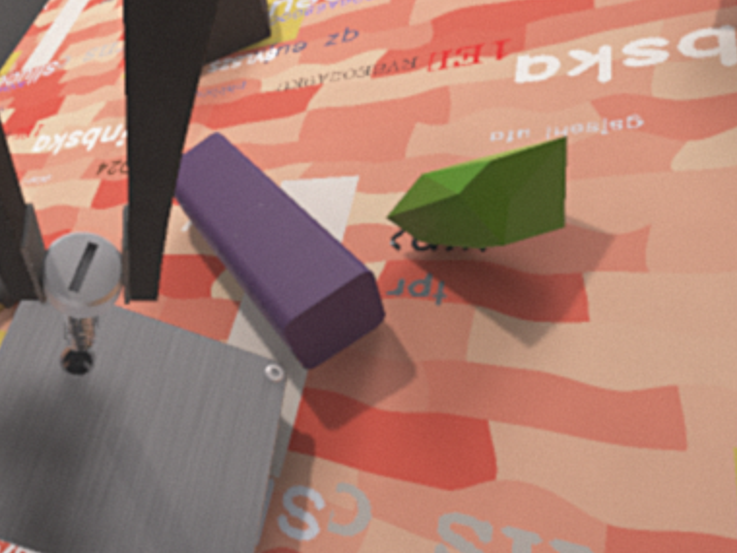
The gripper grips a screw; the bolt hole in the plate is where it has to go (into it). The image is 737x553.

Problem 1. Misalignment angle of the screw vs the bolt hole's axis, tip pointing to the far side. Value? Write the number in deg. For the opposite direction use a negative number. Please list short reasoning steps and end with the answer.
Tip at (80, 336)
50 mm back along its center line: (83, 268)
If it were straight, that would be at (89, 259)
The difference has a component of 9.6 px to the near side
At about 3.87 px/mm, that's 9.6 / 3.87 = 2.5 mm
Its back end leans asin(2.5 / 50) = 3° that way, so its tip points to the far side
So: 3

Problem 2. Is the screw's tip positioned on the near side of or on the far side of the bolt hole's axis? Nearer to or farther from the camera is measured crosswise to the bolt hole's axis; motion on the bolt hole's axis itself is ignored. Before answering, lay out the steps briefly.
Tip at (80, 336), bolt hole at (78, 360)
Gap along the axis ≈ 18.4 mm
Pushed straight in, it lands at (77, 355)
Its miss has a component of 4.7 px to the far side
Scale that way ≈ 2.77 px/mm
Offset = 4.7 / 2.77 = 1.7 mm
So: far side

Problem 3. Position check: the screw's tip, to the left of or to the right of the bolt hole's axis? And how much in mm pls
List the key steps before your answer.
Tip at (80, 336), bolt hole at (78, 360)
Gap along the axis ≈ 18.4 mm
Pushed straight in, it lands at (77, 355)
Its miss has a component of 0.7 px left
Scale that way ≈ 2.92 px/mm
Offset = 0.7 / 2.92 = 0.2 mm
So: left, 0.2 mm

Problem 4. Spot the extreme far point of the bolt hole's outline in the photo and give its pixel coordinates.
(79, 346)

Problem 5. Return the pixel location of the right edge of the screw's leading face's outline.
(95, 338)

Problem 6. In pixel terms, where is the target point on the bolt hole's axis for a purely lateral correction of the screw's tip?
(80, 342)
